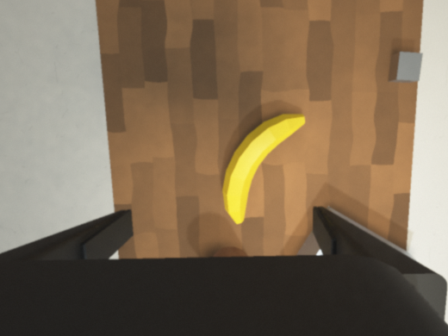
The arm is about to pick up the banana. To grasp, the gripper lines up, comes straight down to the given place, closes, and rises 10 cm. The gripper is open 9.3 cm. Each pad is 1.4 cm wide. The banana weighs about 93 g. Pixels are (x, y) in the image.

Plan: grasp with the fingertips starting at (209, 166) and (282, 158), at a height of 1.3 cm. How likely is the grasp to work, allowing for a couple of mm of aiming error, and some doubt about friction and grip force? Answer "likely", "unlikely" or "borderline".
borderline
